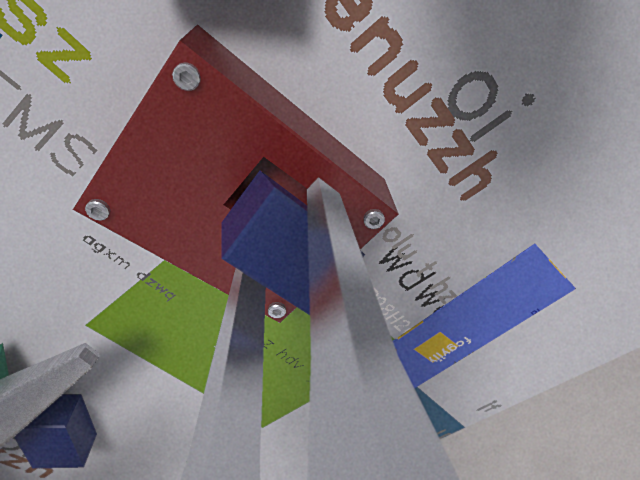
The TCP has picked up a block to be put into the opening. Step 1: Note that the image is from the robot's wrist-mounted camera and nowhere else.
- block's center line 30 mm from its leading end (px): x=292, y=250
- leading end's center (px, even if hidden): x=275, y=220

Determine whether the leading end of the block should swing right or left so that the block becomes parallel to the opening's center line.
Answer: right

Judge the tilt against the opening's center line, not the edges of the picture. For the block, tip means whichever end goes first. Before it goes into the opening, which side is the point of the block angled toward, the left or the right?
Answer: It's angled toward the left.

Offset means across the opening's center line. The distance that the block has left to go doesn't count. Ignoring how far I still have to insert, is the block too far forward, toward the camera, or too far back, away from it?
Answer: It's too far back.

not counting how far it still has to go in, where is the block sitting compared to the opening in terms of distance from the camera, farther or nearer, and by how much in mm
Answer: farther, 1.0 mm

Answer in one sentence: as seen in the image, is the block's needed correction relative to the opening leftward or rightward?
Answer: Its needed correction is rightward.
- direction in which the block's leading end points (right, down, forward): [-0.22, -0.25, 0.94]
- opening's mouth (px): x=279, y=206

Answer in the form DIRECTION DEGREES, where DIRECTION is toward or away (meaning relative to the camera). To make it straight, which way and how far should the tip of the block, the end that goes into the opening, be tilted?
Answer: toward 20

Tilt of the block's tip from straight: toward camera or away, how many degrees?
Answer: Away, 20°
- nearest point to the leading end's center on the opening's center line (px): x=278, y=217
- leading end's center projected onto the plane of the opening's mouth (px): x=276, y=209
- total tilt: 22°
